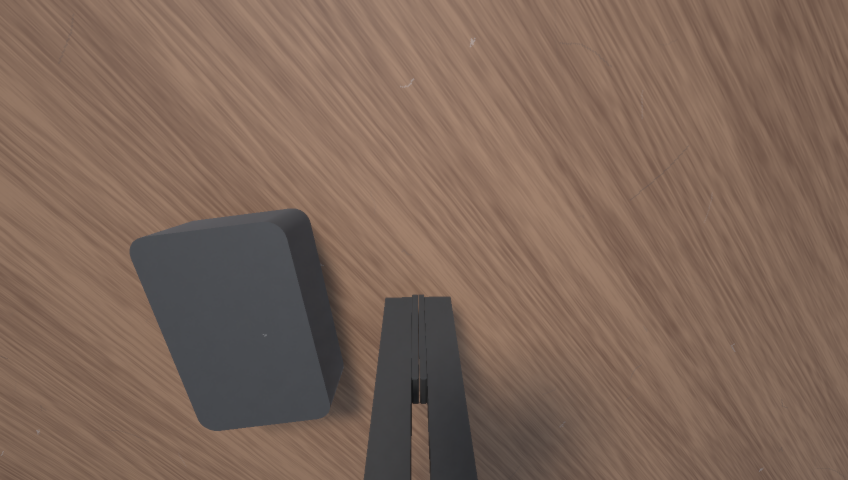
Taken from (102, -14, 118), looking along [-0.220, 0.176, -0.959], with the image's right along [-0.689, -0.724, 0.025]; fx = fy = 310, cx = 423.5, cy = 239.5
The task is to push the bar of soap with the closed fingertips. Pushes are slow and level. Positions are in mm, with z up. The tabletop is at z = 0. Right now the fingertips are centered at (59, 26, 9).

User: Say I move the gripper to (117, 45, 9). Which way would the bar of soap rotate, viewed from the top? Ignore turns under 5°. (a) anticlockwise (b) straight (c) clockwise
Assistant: a

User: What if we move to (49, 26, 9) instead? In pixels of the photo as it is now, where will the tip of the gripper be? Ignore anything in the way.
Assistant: (435, 322)

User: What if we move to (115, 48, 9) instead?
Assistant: (267, 245)

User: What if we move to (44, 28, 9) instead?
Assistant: (440, 334)
